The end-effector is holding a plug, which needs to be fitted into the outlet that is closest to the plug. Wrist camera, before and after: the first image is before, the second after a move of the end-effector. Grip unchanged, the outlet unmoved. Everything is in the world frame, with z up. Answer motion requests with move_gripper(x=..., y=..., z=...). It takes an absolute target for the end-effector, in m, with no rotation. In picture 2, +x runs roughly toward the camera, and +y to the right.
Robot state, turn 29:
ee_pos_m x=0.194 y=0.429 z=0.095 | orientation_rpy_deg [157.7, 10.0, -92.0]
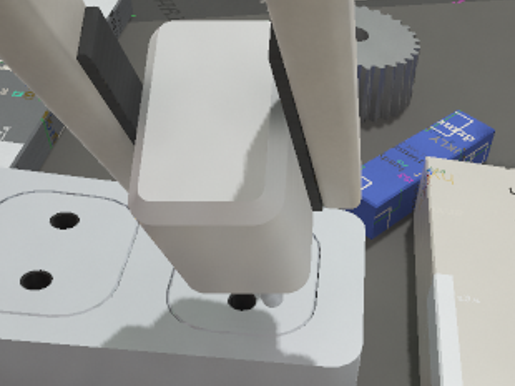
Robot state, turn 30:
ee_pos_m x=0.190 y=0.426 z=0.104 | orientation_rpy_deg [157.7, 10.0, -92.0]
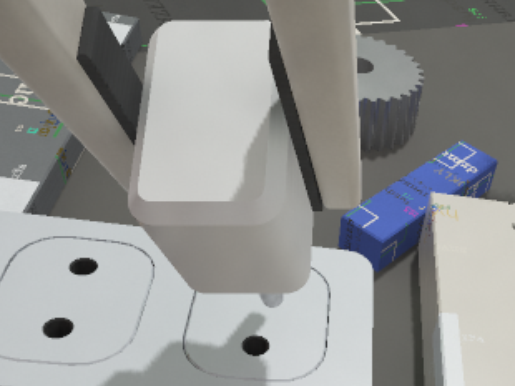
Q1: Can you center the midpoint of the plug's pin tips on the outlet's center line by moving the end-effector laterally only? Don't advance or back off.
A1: move_gripper(x=0.190, y=0.423, z=0.104)
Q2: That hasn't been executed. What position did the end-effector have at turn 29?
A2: x=0.194 y=0.429 z=0.095
